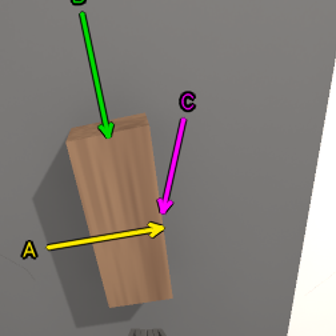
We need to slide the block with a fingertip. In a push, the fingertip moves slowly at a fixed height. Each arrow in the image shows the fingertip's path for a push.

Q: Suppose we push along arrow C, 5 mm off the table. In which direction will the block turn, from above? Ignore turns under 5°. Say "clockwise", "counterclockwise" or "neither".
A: neither
